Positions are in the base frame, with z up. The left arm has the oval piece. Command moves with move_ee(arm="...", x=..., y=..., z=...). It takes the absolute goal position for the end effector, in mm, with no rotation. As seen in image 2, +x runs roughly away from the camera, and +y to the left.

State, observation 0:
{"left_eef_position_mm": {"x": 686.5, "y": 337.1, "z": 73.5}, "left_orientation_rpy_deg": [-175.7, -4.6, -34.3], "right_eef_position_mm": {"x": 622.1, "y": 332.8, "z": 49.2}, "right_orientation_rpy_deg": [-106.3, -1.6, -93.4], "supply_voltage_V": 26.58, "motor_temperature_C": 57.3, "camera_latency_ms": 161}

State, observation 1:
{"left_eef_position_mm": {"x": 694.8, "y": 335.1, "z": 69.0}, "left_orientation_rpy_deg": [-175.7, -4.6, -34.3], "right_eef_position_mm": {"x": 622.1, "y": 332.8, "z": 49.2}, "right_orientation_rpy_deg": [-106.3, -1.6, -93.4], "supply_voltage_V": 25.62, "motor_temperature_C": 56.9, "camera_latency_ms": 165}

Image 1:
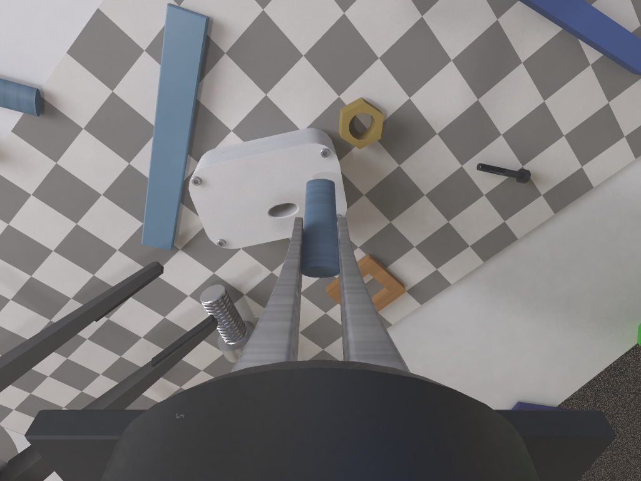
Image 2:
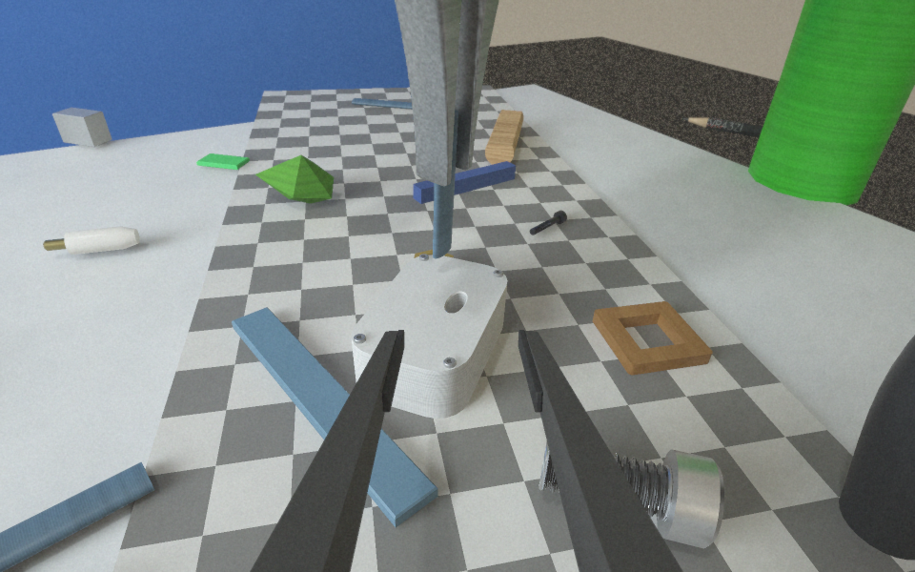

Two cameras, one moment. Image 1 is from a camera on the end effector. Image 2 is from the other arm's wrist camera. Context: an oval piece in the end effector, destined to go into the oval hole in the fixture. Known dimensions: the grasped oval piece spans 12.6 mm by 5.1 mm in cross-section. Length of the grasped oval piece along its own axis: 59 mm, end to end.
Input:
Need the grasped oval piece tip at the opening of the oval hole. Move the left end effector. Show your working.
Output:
Now at {"x": 694.8, "y": 335.1, "z": 69.0}
Move by {"x": -24.2, "y": -4.8, "z": -9.1}
x: 694.8 - 24.2 = 670.6
y: 335.1 - 4.8 = 330.3
z: 69.0 - 9.1 = 59.9
Final answer: move_ee(arm="left", x=670.6, y=330.3, z=59.9)

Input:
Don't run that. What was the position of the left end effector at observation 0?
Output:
{"x": 686.5, "y": 337.1, "z": 73.5}
